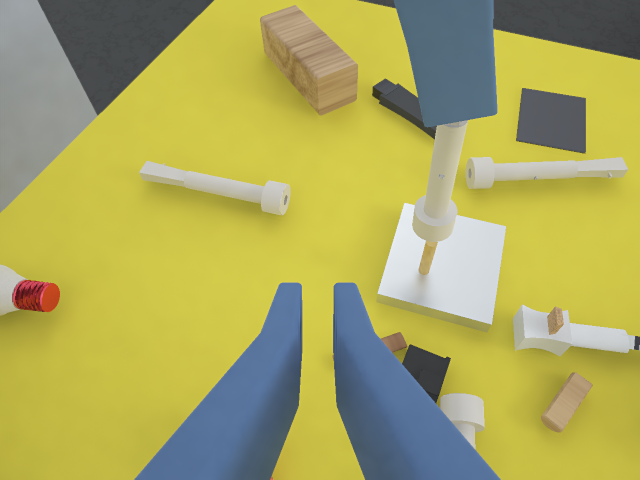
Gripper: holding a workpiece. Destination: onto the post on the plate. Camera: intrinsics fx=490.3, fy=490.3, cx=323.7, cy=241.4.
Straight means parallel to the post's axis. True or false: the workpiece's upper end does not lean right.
true
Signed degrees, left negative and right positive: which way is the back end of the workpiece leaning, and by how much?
-3°
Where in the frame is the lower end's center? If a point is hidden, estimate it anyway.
(432, 226)
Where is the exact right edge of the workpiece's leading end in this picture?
(453, 230)
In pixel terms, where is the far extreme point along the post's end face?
(433, 237)
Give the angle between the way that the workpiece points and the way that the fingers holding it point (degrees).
15 degrees
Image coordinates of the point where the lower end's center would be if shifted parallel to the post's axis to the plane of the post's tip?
(428, 241)
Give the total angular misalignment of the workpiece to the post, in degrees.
3 degrees
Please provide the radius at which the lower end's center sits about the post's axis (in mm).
1 mm
